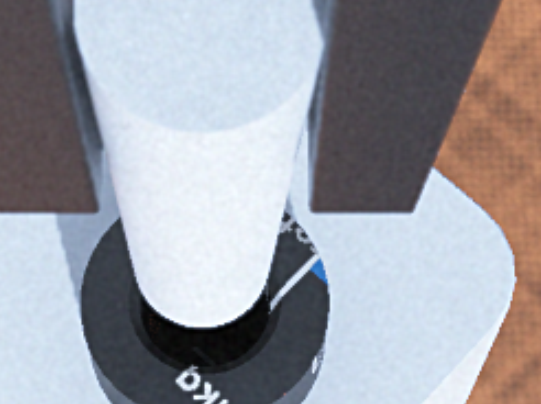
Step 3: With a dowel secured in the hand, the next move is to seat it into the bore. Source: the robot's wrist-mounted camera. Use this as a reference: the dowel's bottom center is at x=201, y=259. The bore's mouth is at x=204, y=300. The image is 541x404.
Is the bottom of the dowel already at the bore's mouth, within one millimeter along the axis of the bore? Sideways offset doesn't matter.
No
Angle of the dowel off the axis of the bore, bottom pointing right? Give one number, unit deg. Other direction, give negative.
-0.6
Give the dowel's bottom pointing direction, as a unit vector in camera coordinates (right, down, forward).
[-0.02, 0.21, 0.98]
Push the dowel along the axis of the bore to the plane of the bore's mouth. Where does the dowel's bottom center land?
x=204, y=301
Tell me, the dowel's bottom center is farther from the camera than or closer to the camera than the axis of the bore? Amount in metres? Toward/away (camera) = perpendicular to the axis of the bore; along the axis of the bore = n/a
Closer, 0.0001 m
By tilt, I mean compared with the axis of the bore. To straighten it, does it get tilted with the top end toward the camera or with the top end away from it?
Top away
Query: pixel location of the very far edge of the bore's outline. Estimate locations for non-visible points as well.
x=200, y=238
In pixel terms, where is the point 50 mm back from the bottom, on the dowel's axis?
x=201, y=137
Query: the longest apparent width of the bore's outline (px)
132 px
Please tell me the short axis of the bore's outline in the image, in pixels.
125 px
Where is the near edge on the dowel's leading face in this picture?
x=206, y=326
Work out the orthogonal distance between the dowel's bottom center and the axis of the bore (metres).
0.0001 m
